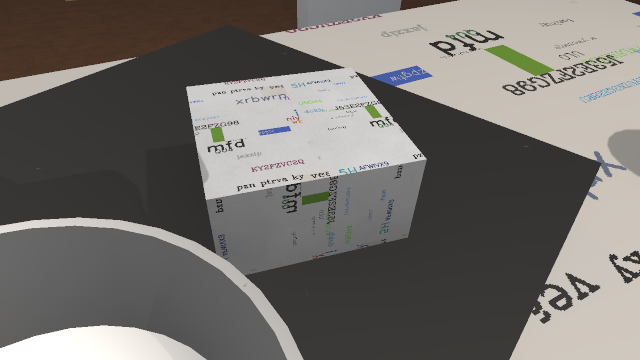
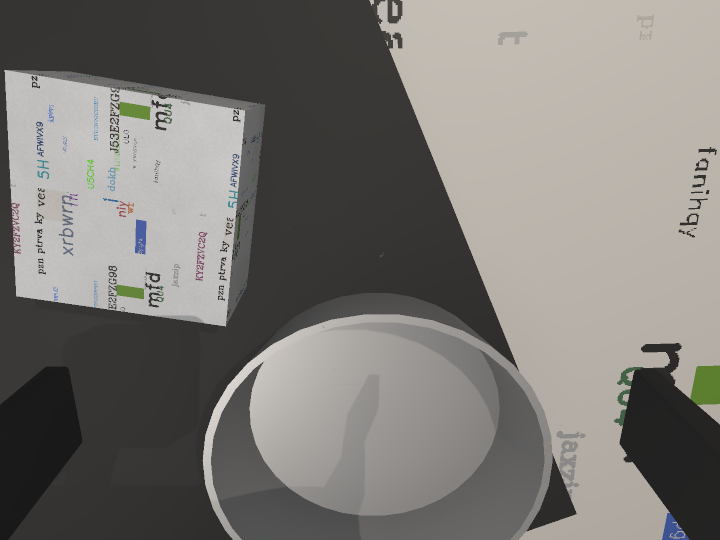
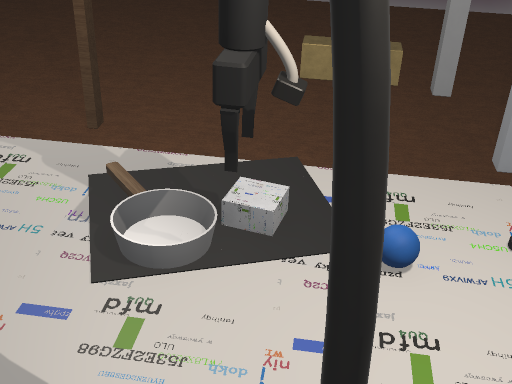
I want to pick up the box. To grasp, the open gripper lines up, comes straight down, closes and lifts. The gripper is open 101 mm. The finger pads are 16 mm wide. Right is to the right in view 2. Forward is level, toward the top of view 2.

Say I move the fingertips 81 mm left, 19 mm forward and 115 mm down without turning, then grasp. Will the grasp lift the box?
Yes.

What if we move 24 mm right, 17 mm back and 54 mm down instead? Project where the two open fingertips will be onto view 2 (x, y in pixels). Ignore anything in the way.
[262, 349] and [611, 351]

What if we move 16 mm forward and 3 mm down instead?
[68, 320] and [633, 323]

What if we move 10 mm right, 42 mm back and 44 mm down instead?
[211, 441] and [562, 442]

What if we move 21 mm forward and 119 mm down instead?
[220, 178] and [486, 181]
